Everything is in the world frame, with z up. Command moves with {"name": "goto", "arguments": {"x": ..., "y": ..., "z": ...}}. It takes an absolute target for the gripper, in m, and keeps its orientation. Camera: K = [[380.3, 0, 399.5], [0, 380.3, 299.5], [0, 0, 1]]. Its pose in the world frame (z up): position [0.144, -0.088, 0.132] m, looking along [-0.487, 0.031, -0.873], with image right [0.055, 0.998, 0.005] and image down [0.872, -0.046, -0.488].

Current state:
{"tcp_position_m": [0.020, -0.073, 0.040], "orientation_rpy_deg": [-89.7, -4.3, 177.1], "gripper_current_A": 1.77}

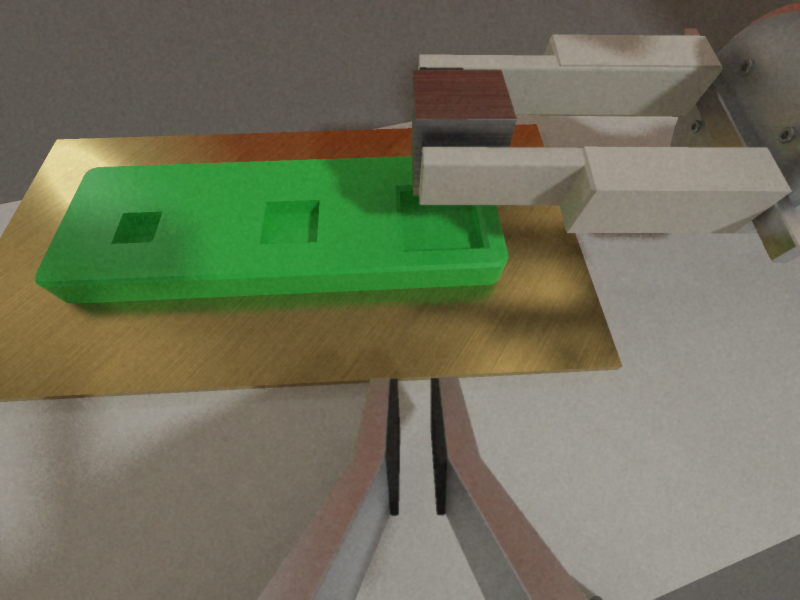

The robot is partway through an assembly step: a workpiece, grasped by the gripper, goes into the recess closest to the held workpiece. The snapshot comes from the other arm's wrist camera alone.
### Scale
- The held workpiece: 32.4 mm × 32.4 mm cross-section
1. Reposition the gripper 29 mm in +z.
{"name": "goto", "arguments": {"x": 0.020, "y": -0.073, "z": 0.069}}
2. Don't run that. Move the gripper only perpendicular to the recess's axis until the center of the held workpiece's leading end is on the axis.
{"name": "goto", "arguments": {"x": 0.024, "y": -0.076, "z": 0.040}}
